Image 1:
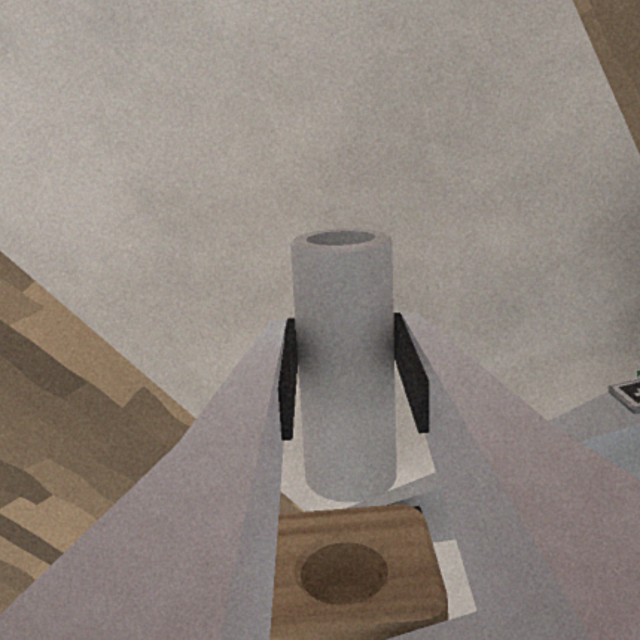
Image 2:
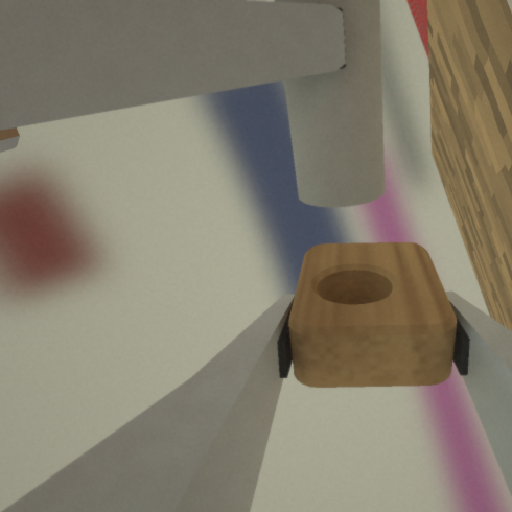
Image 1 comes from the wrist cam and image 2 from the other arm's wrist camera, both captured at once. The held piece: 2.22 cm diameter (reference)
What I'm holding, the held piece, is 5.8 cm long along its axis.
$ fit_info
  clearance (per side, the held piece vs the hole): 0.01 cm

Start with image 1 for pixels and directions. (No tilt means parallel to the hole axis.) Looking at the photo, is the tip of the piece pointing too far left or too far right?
It's pointing too far left.

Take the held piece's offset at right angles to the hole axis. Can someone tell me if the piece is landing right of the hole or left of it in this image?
It's landing right of it.

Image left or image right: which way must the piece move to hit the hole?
Image left

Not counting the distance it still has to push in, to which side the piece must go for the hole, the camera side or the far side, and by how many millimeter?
To the far side, 2.9 mm.

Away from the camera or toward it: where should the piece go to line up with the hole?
Away from it

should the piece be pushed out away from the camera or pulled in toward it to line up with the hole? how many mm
pushed out away from the camera, 2.9 mm

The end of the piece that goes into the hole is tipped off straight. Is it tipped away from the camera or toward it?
away

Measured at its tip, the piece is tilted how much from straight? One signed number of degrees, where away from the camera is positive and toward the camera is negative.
+2°

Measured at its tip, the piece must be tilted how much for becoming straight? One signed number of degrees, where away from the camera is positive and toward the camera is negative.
-2°
